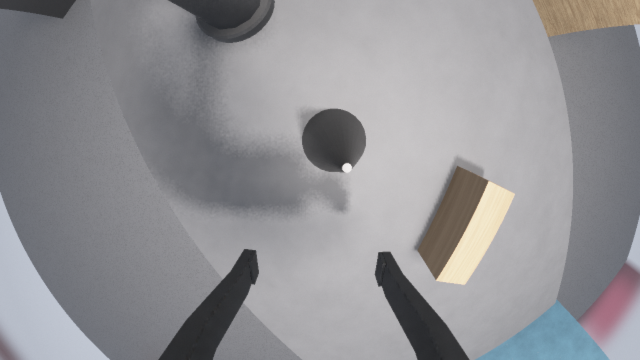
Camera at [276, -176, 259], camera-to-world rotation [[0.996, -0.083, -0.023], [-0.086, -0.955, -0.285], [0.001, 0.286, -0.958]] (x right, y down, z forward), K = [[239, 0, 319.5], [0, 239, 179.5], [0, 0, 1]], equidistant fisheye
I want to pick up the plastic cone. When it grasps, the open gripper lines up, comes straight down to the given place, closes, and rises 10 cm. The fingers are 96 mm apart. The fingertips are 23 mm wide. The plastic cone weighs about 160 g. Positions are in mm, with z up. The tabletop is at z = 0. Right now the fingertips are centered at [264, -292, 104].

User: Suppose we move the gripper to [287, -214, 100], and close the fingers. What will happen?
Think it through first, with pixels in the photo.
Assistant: Open fingertips: [270, 163] and [406, 166]
Their height above the table: 100 mm
Way in: clear.
The fingers overlap it by 25 mm from their tips.
Width at the pads: 17 mm
Once gripped, the pads press on it about 15° from head-on.
Weight: about 160 g
Center of mass: [336, 145], 0 mm horizontally from the middle of where it's gripped
The pads can hold that.
Answer: It's held firmly, and lifts cleanly.

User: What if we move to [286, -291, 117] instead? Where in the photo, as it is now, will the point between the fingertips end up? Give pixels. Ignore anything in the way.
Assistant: [346, 270]

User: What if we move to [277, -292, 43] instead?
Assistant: [330, 227]

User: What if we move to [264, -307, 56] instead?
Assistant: [318, 247]

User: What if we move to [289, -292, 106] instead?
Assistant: [348, 262]

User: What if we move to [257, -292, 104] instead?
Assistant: [307, 265]

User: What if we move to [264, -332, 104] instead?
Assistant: [321, 299]

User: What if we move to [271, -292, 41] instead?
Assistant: [323, 227]
